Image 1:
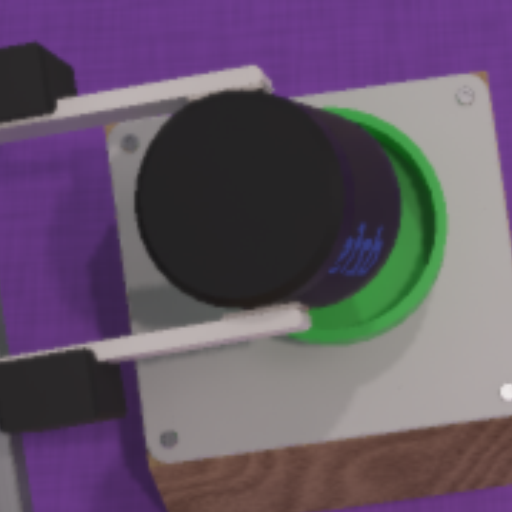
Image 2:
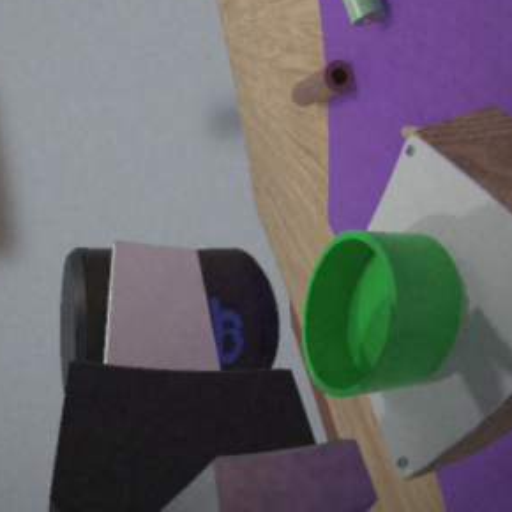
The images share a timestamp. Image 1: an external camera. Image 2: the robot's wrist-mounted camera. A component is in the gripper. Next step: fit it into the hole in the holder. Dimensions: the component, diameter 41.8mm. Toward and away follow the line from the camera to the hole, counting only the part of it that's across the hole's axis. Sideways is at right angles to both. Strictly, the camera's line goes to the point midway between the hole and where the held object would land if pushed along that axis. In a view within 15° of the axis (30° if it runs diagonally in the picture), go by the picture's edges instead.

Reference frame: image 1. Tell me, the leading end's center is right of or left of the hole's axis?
left
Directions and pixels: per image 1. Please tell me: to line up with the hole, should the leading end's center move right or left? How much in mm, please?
right, 3.2 mm
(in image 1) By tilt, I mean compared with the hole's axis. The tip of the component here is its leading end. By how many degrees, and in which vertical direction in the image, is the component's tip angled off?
3° up
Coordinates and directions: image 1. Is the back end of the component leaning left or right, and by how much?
Left, 14°
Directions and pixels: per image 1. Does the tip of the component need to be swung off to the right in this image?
No.
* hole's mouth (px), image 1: (329, 223)
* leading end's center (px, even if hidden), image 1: (306, 209)
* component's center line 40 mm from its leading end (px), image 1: (244, 199)
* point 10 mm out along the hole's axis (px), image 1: (327, 219)
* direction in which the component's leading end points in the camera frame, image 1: [0.26, 0.03, 0.97]
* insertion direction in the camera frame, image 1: [0.01, 0.08, 1.00]
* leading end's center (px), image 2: (239, 321)
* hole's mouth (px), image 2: (341, 314)
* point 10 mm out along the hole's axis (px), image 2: (313, 314)
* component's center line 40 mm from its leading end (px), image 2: (89, 330)
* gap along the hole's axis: 33.5 mm
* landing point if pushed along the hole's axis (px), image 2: (344, 322)
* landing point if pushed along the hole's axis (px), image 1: (314, 224)
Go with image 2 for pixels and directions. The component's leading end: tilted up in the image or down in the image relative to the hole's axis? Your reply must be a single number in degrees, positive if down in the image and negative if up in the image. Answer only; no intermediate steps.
-10
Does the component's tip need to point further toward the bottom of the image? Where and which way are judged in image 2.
Yes
